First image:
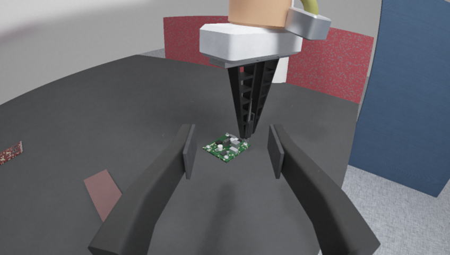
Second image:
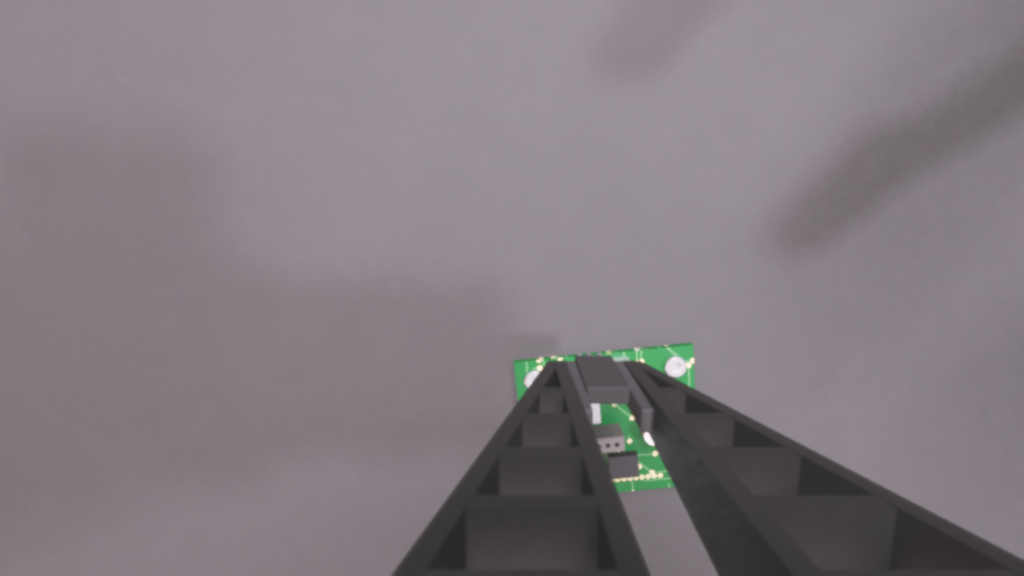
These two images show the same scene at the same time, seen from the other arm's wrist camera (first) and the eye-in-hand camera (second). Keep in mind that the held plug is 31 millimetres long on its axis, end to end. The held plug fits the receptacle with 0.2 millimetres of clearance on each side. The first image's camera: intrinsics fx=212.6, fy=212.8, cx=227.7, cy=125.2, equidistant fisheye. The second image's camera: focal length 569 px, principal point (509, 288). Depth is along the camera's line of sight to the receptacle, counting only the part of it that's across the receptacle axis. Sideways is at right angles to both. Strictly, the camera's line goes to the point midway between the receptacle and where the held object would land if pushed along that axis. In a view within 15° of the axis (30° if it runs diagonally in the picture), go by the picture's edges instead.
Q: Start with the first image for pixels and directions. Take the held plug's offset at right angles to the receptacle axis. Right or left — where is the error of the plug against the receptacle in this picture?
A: Right

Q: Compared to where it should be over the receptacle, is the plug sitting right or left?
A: right

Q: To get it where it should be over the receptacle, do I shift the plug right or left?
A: left

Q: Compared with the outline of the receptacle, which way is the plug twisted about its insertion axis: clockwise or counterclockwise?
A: It's twisted clockwise.

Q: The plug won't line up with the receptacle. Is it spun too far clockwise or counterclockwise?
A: It's spun 6.0° too far clockwise.

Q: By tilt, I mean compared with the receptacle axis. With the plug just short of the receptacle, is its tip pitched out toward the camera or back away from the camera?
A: Back away from the camera

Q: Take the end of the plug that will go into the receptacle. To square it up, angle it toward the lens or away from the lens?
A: Toward the lens

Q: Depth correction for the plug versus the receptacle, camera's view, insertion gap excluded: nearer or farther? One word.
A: farther

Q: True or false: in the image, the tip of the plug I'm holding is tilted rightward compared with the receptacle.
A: False

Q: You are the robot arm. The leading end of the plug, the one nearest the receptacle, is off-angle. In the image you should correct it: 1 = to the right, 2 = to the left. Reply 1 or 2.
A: 1
